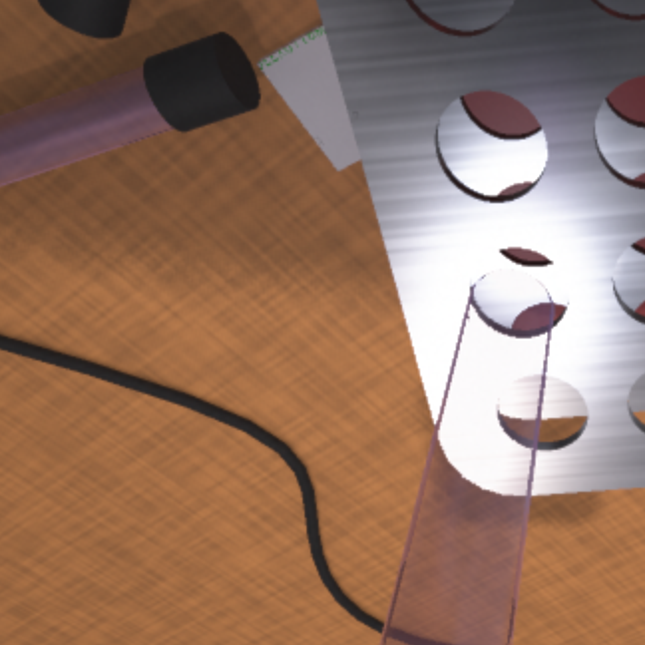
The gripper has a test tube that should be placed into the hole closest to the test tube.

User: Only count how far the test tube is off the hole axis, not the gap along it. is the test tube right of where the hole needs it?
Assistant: no

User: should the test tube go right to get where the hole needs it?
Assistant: yes
